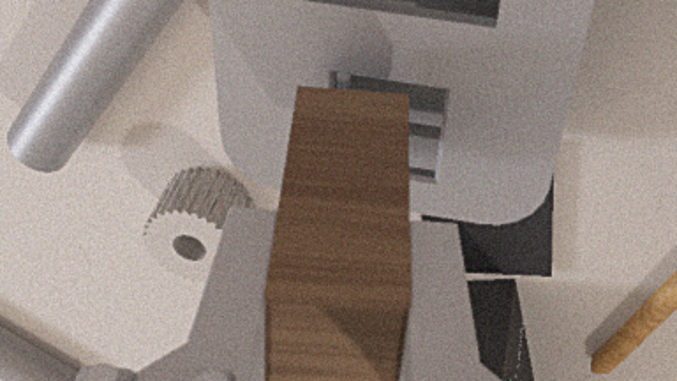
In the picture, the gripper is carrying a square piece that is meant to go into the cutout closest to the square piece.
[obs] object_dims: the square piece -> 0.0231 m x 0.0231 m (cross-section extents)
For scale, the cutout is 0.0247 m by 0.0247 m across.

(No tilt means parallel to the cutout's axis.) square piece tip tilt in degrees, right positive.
-9
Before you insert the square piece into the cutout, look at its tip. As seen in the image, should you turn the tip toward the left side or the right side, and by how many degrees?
The right side, 9 degrees
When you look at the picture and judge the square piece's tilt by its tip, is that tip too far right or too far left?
The tip is too far left.
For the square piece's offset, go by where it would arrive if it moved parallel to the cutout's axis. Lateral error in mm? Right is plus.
-7.2 mm
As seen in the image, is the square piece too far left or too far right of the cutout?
Too far left
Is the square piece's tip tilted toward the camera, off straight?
No.
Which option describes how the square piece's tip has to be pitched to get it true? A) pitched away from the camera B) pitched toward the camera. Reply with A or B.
B
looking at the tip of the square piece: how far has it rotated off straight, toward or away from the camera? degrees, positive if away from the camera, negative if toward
+6°
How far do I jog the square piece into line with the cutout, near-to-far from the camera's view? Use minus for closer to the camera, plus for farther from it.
+2.5 mm
